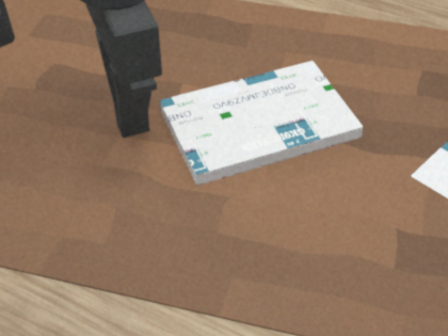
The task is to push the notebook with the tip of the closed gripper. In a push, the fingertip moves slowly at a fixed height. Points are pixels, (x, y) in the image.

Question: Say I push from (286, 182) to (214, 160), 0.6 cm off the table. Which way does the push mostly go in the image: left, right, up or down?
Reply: left

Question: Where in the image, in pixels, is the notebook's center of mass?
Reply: (258, 118)

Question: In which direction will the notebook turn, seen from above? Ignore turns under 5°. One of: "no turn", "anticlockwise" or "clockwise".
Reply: clockwise
